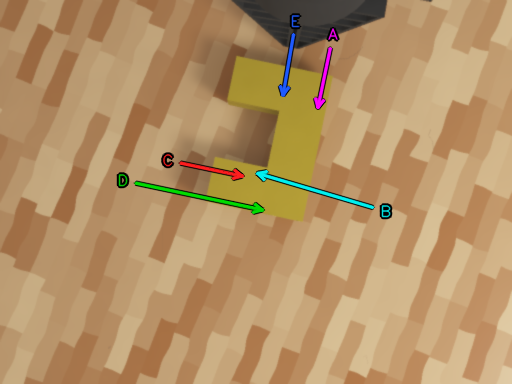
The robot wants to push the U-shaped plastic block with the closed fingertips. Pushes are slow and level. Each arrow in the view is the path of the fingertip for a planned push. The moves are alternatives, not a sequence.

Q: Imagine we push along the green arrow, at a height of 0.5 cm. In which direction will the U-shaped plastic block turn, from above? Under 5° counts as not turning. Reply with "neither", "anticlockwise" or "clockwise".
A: anticlockwise

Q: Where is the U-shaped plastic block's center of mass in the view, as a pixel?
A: (275, 141)

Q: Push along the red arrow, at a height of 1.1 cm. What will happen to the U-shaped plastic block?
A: It slides, and turns counterclockwise by about 15° (seen from above).
